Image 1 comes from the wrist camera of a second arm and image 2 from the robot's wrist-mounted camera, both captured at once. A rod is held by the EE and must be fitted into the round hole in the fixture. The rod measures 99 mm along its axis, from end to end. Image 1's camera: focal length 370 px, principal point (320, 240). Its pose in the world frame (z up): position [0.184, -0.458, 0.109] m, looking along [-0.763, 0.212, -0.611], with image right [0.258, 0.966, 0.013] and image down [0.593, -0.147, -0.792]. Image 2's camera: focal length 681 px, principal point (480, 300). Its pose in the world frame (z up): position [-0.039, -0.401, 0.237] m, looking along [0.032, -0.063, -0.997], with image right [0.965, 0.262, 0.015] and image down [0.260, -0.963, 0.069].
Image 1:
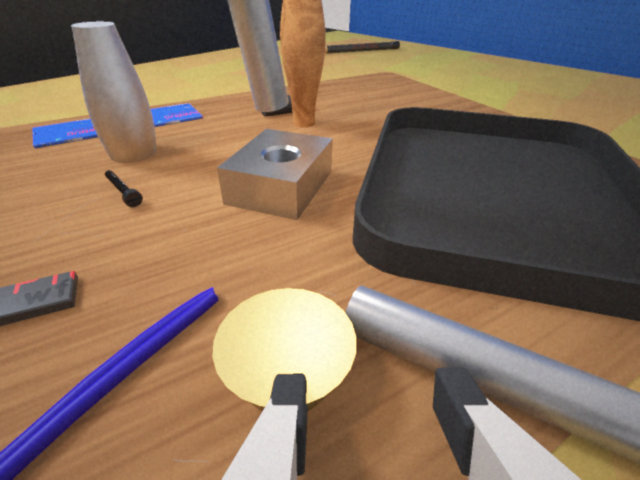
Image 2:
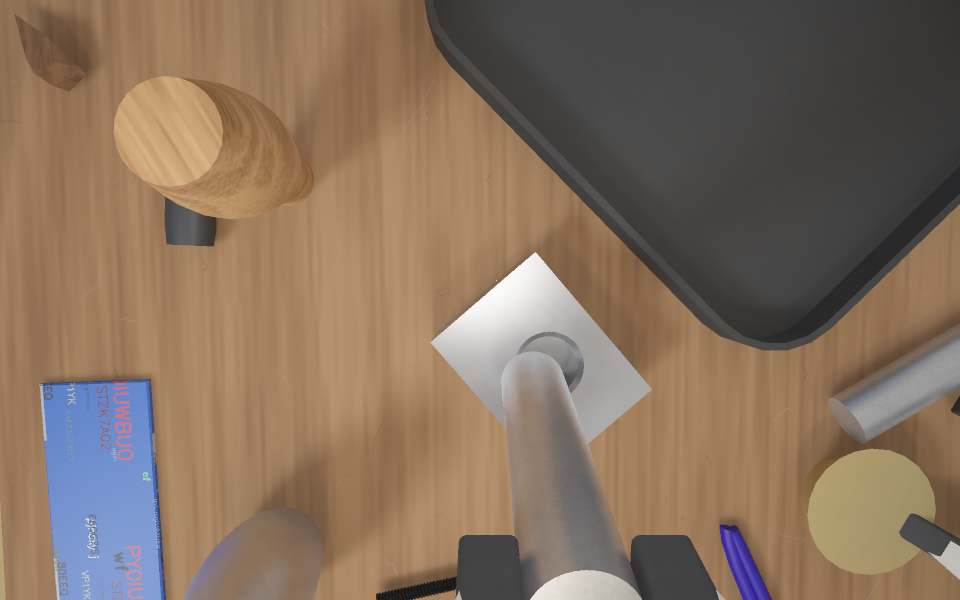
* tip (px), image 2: (532, 381)
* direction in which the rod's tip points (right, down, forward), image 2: [0.00, -0.23, 0.97]
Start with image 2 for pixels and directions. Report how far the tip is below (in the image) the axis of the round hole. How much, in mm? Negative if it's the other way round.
0
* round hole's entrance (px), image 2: (549, 366)
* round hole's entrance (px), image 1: (280, 153)
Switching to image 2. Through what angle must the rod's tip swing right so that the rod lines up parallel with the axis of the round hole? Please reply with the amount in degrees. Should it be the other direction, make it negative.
-1
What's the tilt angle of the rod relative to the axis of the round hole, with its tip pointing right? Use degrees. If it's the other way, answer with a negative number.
1
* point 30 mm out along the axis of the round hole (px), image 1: (277, 97)
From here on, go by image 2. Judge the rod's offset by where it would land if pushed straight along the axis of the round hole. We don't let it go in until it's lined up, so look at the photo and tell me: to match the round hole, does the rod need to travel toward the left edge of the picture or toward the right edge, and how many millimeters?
Toward the right edge, 8 mm
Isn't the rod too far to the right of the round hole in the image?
No
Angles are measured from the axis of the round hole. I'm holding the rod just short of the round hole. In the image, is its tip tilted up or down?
Up
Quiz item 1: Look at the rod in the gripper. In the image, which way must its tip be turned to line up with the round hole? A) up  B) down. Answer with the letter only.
B
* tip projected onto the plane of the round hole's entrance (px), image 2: (525, 367)
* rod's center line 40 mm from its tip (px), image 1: (252, 18)
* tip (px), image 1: (271, 104)
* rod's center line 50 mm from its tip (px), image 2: (550, 463)
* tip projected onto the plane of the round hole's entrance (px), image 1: (274, 148)
